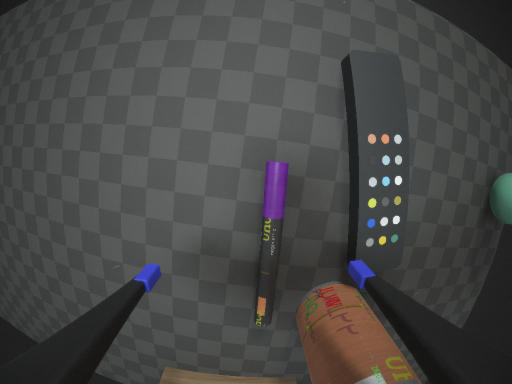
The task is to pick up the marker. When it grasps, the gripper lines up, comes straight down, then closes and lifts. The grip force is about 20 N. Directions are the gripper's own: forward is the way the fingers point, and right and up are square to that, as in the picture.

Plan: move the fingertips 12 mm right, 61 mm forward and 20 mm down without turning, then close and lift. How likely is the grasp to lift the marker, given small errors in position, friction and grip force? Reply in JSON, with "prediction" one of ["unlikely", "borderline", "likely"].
{"prediction": "borderline"}

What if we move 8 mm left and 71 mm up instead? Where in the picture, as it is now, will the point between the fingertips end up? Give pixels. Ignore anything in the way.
(233, 124)

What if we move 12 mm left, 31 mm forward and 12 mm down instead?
(235, 265)

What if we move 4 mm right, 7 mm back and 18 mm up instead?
(263, 245)

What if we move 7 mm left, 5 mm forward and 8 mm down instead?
(242, 281)
